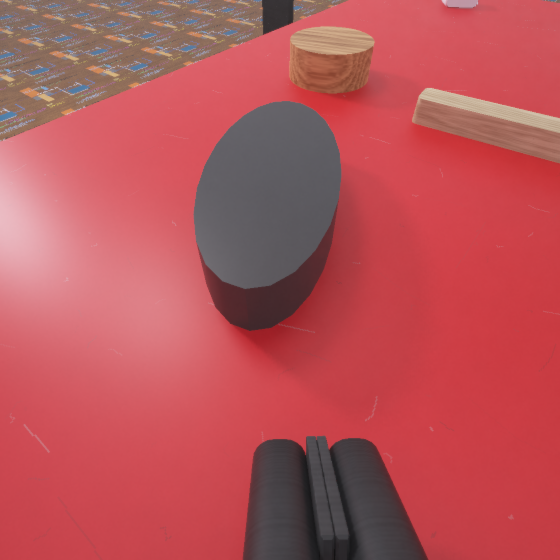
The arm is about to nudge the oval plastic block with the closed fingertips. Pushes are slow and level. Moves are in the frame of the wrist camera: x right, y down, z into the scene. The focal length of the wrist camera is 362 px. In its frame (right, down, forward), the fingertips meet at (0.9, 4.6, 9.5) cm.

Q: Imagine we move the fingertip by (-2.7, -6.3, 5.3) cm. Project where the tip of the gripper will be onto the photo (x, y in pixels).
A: (237, 239)

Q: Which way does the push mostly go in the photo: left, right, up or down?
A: up

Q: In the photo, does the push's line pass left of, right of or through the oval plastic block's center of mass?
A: Left of it

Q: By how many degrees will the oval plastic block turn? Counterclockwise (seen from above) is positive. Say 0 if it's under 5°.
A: -12
